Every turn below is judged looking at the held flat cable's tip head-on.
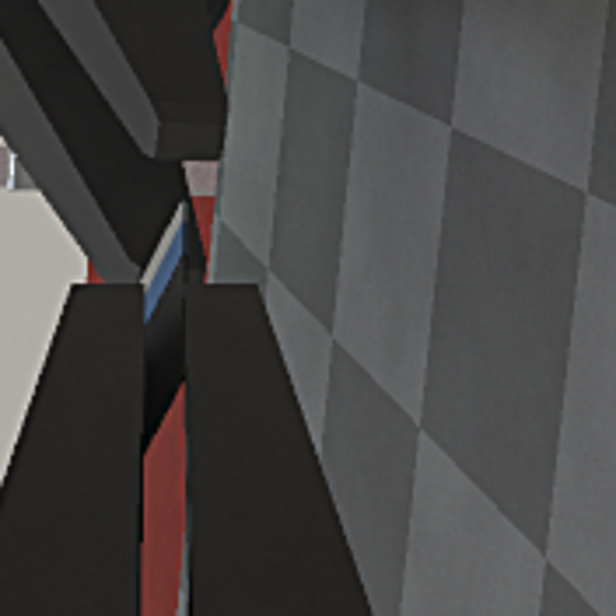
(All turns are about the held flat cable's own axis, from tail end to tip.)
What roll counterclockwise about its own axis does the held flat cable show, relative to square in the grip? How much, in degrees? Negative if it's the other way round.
24
